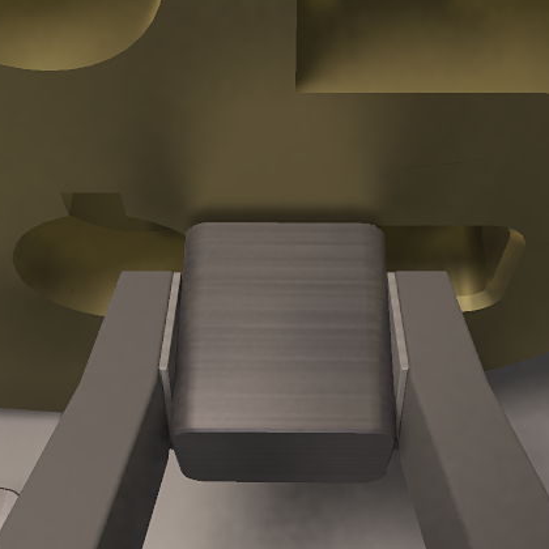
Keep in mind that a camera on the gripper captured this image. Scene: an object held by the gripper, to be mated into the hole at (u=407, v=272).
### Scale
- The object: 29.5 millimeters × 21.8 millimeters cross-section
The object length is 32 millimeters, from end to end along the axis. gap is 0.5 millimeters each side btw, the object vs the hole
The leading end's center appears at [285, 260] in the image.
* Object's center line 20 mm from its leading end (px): [284, 379]
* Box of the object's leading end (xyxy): [183, 220, 387, 295]
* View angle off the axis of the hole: 59.3 deg
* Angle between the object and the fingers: 19.1 deg
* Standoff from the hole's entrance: 0.1 cm
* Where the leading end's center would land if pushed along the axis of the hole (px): [285, 253]
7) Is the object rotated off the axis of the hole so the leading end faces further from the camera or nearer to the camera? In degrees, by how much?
Nearer, 0.2 deg
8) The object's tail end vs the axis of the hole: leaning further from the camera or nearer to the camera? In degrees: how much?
Further, 0.2 deg
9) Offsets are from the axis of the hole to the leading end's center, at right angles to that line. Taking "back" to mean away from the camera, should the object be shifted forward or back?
back
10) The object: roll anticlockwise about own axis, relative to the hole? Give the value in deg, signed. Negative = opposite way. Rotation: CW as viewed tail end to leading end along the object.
0.0
